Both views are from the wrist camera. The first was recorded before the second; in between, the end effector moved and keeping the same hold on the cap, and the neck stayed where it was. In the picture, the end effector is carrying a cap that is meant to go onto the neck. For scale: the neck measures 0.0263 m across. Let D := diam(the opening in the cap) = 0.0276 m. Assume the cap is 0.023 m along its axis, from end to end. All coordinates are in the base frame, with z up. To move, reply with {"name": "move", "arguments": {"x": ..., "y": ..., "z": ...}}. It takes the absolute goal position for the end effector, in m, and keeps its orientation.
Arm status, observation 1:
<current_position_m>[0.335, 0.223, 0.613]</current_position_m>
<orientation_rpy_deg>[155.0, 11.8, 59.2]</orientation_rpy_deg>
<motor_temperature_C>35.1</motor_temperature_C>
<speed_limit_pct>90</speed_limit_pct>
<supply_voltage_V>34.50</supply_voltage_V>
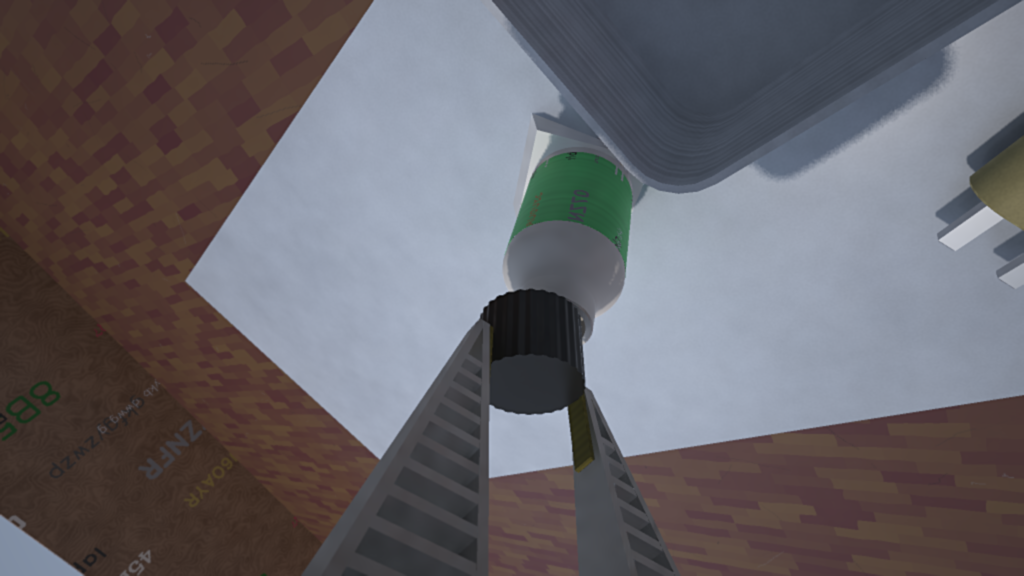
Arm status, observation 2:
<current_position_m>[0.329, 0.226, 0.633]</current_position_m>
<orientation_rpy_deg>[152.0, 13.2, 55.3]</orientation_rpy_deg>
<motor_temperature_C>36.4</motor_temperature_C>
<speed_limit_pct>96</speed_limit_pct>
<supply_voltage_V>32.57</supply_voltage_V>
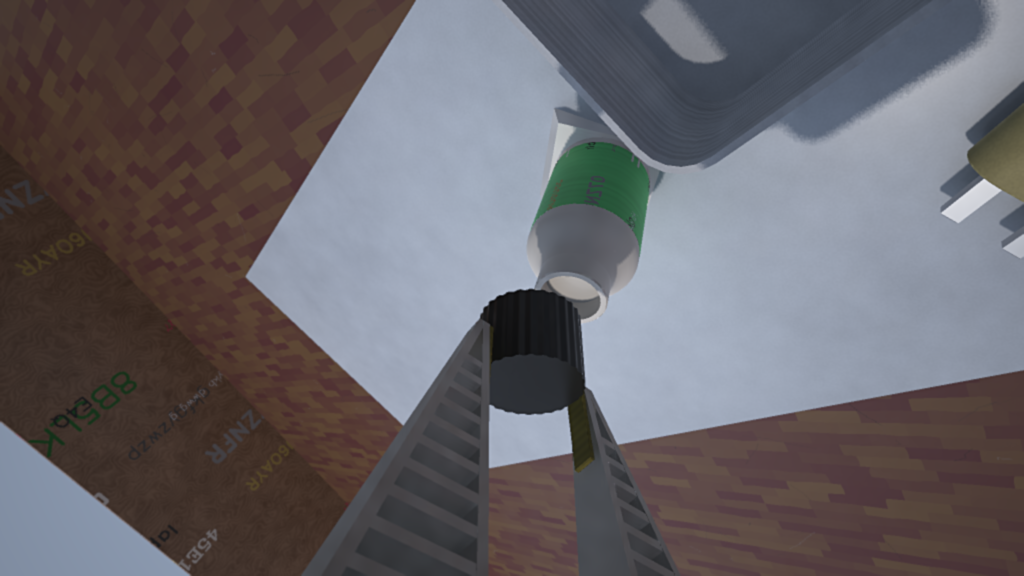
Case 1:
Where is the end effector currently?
[0.329, 0.226, 0.633]
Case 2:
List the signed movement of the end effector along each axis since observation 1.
[-0.006, 0.003, 0.020]
